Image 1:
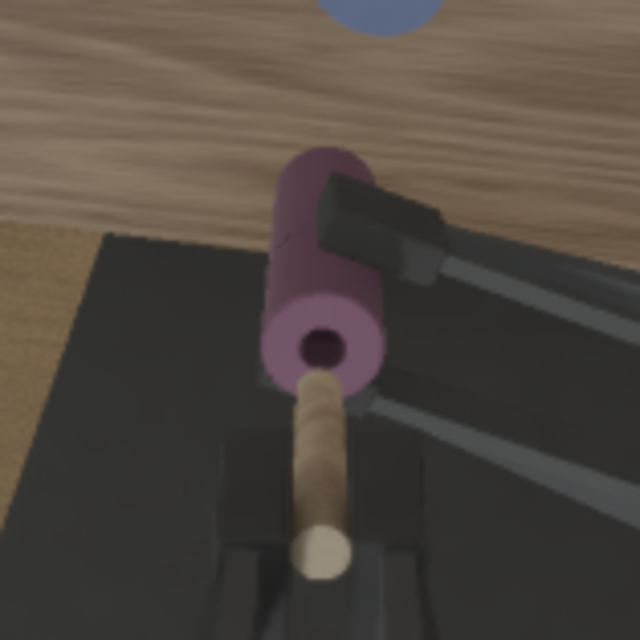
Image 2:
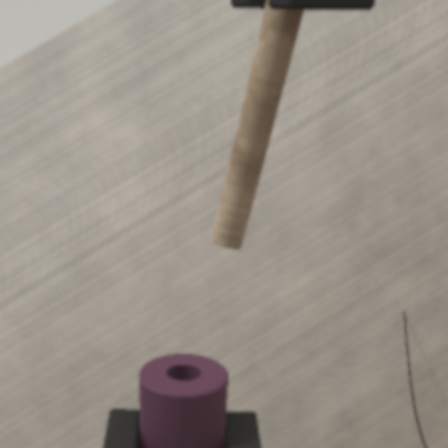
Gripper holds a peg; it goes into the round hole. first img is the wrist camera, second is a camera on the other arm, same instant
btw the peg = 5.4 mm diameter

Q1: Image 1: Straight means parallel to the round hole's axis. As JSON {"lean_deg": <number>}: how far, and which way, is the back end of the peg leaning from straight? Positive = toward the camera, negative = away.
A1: {"lean_deg": 12}
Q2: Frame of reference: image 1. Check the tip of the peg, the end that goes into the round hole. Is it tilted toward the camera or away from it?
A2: Away from it
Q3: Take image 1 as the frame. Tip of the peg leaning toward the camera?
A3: No
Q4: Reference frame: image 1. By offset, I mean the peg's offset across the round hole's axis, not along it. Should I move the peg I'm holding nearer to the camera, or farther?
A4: I should move it farther.
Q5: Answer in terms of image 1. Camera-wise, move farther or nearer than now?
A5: Farther
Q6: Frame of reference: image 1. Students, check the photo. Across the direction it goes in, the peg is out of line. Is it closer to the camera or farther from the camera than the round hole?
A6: Closer
